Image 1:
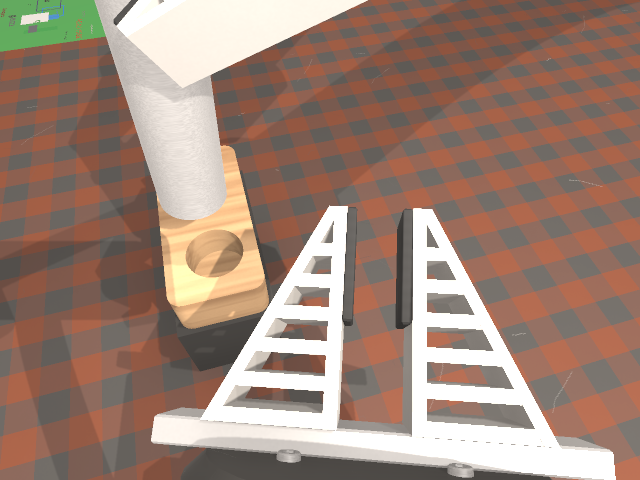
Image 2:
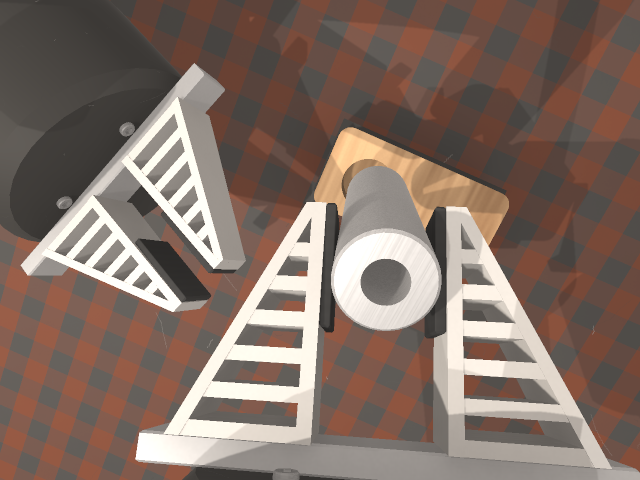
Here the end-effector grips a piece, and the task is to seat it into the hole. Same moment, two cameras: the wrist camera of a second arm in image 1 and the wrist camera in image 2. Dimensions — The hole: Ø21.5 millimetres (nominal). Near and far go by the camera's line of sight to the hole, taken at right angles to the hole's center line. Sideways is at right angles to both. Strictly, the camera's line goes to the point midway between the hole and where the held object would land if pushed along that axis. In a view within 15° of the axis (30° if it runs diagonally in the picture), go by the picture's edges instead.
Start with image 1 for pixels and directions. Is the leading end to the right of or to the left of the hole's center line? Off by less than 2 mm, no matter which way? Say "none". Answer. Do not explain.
none
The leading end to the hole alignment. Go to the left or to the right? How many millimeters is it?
Right, 0.4 mm
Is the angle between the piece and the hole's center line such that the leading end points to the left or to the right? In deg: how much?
Left, 4°
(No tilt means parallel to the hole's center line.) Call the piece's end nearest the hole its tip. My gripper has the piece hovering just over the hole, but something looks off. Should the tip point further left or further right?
Further right.
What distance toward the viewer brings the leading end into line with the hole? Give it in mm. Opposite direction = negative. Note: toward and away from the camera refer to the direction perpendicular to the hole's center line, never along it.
3.4
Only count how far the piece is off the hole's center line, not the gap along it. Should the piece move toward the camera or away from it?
toward
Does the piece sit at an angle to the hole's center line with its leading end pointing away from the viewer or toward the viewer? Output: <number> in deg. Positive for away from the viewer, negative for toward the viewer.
-2
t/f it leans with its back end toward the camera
false
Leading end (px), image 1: [193, 194]
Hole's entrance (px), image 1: [214, 252]
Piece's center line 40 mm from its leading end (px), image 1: [168, 86]
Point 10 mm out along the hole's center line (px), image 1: [209, 237]
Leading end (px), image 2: [377, 196]
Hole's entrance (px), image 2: [367, 185]
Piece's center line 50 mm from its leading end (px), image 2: [381, 236]
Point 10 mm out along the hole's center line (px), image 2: [367, 188]
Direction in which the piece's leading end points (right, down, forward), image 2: [0.09, -0.29, 0.95]
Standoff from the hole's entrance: 30.2 mm
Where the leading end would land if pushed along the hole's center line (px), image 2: [375, 186]
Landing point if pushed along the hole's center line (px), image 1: [211, 246]
